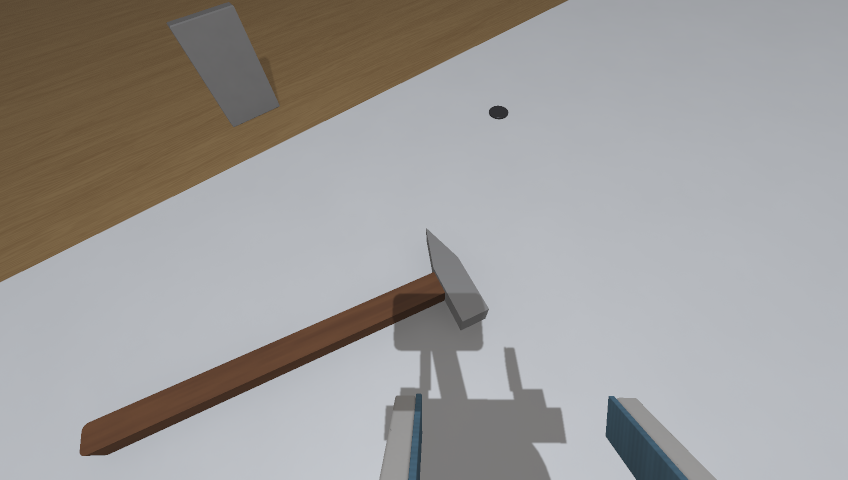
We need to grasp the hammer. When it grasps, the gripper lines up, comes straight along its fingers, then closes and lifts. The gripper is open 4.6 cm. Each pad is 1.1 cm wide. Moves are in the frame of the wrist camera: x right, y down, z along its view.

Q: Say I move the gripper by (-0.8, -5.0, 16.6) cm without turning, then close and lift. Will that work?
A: No.
